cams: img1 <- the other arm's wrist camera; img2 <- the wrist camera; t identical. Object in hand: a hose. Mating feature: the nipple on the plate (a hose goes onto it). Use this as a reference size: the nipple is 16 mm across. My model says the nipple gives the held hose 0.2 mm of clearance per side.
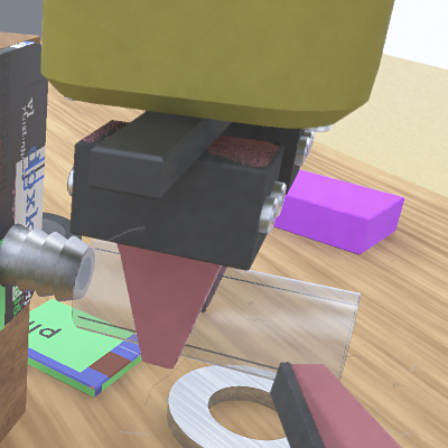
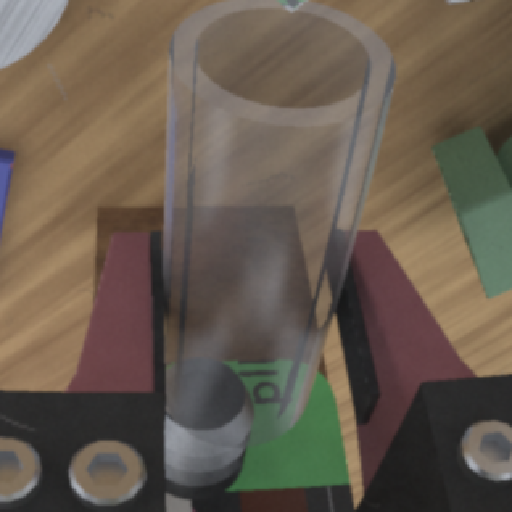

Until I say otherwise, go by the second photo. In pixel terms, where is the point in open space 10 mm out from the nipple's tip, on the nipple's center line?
[206, 352]
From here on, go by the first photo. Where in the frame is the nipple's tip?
[85, 273]
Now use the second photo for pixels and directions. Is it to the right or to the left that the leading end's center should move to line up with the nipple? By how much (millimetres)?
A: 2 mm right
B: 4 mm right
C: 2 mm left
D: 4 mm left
D
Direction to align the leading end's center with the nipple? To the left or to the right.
Left
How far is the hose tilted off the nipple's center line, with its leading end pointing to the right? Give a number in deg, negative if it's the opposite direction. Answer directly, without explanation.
-0.1
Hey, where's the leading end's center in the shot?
[234, 382]
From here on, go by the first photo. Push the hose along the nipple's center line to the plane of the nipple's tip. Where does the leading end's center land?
[77, 280]
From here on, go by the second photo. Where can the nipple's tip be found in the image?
[201, 393]
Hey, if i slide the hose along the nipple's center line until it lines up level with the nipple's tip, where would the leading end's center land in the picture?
[232, 393]
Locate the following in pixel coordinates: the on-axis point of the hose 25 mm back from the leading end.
[253, 265]
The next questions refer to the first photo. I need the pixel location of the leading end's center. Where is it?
[89, 283]
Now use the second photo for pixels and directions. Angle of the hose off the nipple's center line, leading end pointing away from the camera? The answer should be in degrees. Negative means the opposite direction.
0.6
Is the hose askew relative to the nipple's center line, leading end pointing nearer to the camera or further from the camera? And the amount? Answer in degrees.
0.6° further
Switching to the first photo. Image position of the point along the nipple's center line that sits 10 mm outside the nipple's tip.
[125, 283]
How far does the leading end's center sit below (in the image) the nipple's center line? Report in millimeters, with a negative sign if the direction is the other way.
2
